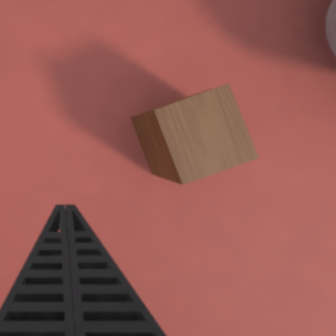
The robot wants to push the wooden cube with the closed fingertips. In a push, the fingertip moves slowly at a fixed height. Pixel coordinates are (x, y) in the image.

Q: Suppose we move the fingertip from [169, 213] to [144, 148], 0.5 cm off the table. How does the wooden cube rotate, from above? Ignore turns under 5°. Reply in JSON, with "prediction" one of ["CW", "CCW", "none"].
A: {"prediction": "CW"}
